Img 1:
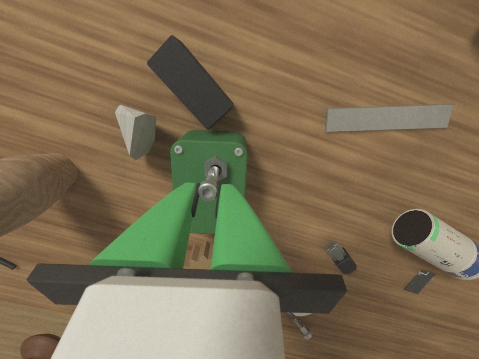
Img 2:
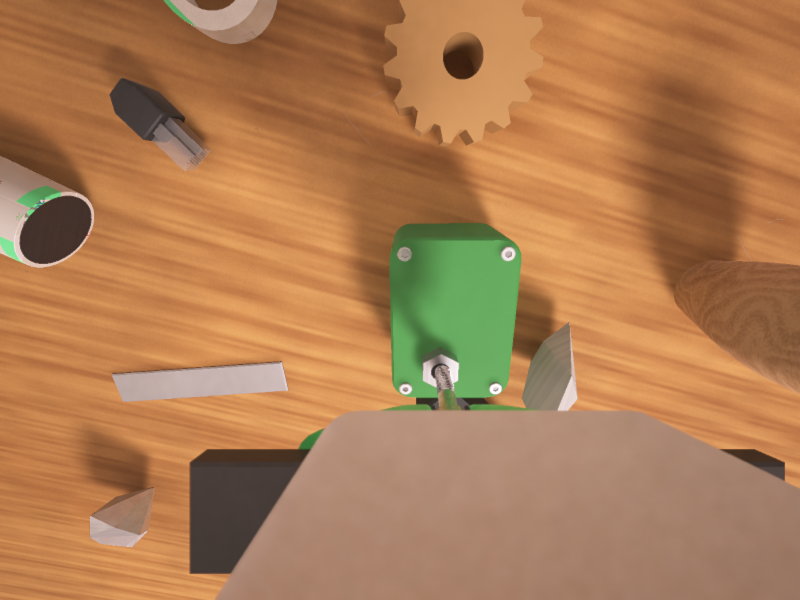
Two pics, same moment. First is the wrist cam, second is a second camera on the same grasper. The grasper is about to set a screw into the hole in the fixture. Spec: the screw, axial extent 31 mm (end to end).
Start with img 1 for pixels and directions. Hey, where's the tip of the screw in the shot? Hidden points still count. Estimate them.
(214, 170)
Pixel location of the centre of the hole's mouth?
(215, 170)
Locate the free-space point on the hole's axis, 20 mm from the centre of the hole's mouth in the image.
(211, 183)
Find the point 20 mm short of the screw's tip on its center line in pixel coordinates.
(210, 184)
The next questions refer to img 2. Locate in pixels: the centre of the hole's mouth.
(440, 372)
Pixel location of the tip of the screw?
(442, 371)
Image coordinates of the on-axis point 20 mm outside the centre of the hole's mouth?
(446, 405)
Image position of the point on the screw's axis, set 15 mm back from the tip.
(446, 395)
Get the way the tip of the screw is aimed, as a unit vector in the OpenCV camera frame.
[0.00, -0.34, 0.94]
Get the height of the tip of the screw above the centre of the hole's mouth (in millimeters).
0.1
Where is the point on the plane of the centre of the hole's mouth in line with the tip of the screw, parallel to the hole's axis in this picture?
(442, 371)
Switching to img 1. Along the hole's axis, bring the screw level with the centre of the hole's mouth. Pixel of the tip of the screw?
(214, 170)
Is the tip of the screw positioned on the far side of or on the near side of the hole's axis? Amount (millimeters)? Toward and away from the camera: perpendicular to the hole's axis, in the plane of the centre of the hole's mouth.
0.3 mm to the far side
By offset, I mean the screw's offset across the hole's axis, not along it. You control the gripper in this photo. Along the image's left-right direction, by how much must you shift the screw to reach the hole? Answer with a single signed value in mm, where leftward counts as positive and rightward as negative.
-0.6 mm
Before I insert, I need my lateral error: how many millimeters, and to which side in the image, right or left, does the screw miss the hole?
0.6 mm, left
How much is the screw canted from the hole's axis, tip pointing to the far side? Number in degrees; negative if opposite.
0.0
